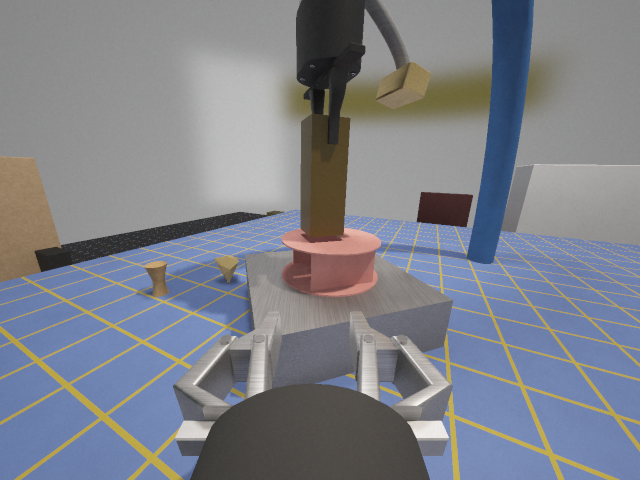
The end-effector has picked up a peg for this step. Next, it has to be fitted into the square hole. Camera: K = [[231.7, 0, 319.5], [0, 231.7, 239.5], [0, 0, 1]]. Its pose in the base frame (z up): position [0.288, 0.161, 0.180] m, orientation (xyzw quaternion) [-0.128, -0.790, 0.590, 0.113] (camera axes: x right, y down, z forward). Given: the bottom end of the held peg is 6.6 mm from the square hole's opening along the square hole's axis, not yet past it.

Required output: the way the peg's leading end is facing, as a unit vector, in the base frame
[0.00, 0.00, -1.00]
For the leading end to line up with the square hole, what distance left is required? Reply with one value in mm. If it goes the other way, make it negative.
0
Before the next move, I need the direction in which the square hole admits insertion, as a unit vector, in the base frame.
[0.00, 0.00, -1.00]
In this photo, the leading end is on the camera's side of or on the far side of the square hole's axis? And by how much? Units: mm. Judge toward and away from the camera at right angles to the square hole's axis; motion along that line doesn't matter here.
Hard to tell from this view: probably between 15 mm to the camera's side and 4 mm to the far side. I'd look again from closer, or from another side.
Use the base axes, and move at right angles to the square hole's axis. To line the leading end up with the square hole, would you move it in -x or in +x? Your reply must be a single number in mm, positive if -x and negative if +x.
0
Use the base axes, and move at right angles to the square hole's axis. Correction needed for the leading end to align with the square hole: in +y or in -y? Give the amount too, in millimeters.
Hard to tell from this view: somewhere between 2 mm -y and 11 mm +y. A closer look or another angle would help.
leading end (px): (321, 231)
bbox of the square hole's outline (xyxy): [300, 231, 343, 243]
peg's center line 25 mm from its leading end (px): (321, 211)
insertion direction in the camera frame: [-0.03, 0.96, 0.28]
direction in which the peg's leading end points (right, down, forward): [-0.03, 0.96, 0.28]
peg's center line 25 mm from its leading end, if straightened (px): (321, 211)
